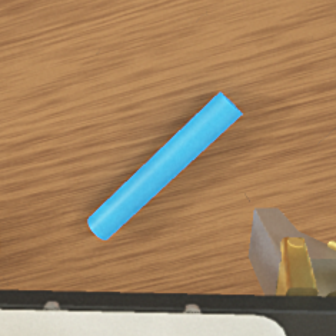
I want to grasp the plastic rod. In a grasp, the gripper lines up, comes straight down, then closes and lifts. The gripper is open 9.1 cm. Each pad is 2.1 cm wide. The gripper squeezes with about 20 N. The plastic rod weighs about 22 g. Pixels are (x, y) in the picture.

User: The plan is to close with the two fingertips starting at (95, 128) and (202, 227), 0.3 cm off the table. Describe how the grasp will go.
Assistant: It's held firmly, and lifts cleanly.
